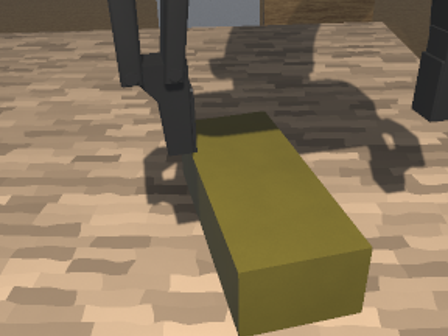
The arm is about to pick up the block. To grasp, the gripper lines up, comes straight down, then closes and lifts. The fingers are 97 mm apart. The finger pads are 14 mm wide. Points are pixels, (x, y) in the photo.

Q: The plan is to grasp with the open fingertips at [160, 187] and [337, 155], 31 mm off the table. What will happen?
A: It's held firmly, and lifts cleanly.
